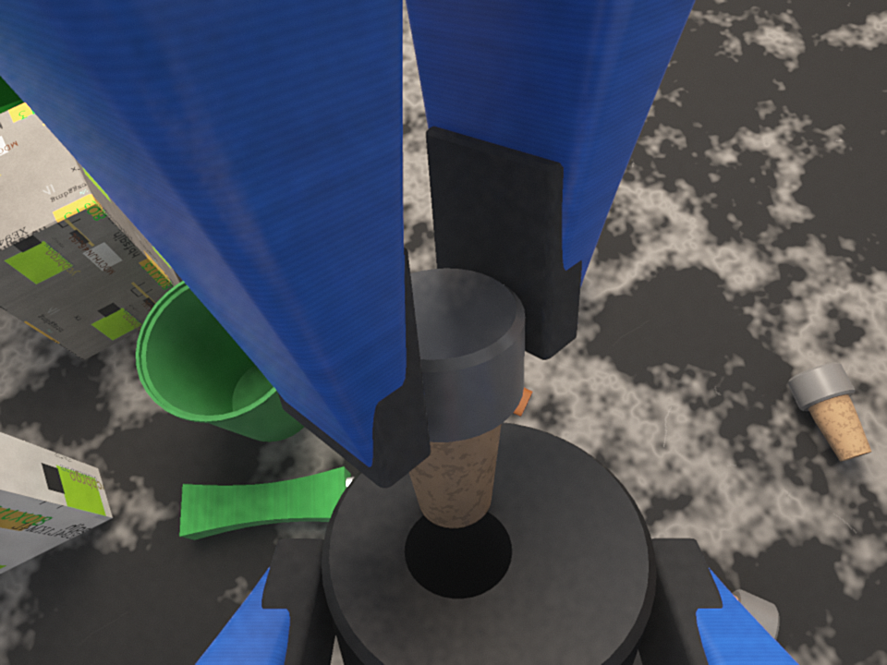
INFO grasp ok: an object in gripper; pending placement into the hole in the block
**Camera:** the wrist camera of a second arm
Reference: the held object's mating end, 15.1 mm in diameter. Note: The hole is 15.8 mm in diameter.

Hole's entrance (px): [458, 548]
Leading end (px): [454, 497]
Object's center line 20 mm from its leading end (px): [447, 405]
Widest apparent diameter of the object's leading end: 73 px
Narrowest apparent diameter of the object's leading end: 58 px
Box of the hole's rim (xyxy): [404, 504, 511, 598]
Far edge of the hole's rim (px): [457, 504]
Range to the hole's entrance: 10.0 cm
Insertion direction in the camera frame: [0.02, 0.78, 0.63]
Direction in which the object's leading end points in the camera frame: [0.06, 0.79, 0.62]

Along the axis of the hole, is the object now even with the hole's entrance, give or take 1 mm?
Yes
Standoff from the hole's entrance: 0.4 mm
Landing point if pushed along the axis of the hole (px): [455, 498]

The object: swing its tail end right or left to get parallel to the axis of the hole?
Right

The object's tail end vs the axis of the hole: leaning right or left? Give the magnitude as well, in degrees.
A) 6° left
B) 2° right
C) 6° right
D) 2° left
D

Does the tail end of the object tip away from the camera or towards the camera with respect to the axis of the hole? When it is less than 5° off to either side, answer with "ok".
ok

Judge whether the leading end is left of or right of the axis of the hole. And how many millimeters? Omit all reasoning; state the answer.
0.3 mm left

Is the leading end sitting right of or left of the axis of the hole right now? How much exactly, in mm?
0.3 mm left

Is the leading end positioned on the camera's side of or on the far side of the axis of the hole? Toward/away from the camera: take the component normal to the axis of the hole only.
Far side

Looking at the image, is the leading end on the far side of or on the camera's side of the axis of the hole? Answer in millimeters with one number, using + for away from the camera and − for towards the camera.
8.9
